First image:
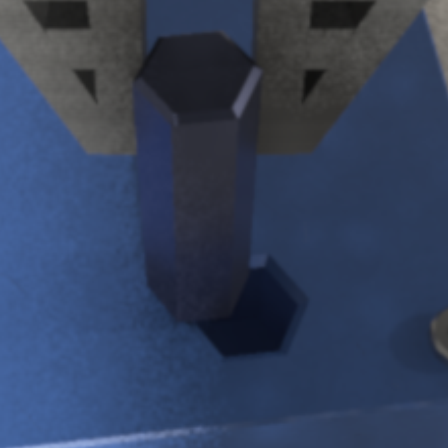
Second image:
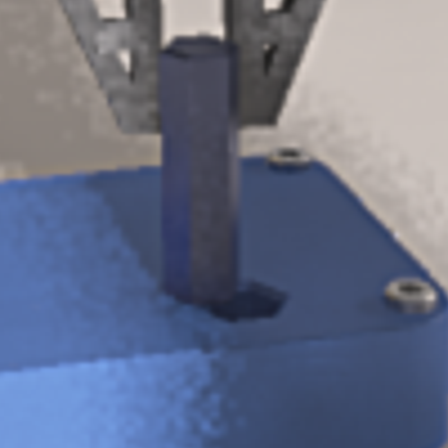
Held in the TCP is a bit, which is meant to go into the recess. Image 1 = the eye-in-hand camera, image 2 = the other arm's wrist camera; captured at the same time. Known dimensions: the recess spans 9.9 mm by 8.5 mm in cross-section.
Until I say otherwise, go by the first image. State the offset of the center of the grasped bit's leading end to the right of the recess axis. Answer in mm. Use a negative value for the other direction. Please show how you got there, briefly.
Tip at (197, 282), recess at (244, 306)
Gap along the axis ≈ 0.1 mm
Pushed straight in, it lands at (197, 283)
Its miss has a component of 47.2 px to the left
Scale that way ≈ 11.23 px/mm
Offset = 47.2 / 11.23 = 4.2 mm
=> -4.2
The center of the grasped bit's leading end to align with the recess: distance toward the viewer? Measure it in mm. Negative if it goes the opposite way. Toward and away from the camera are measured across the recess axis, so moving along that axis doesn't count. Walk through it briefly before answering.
The first image: tip at (197, 282), recess at (244, 306)
The second image: tip at (201, 293), recess at (240, 300)
Let g be the gap along the axis, d the offset away from the first image's camera, and s the offset to the right in the first image
s ≈ -4.2 mm
In the first image it looks 1.8 mm out along the axis: 0.47 g + 0.88 d + 0.04 s = 1.8
In the second image it looks 0.8 mm out along the axis: 0.91 g + 0.42 d + 0.05 s = 0.8
Solving: g = 0.1 mm, d = 2.2 mm
=> +2.2
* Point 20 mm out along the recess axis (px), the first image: (252, 181)
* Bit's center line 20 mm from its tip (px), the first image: (197, 155)
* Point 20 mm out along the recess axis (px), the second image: (239, 136)
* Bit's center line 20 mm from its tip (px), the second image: (199, 129)
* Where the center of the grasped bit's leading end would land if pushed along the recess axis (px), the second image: (202, 294)
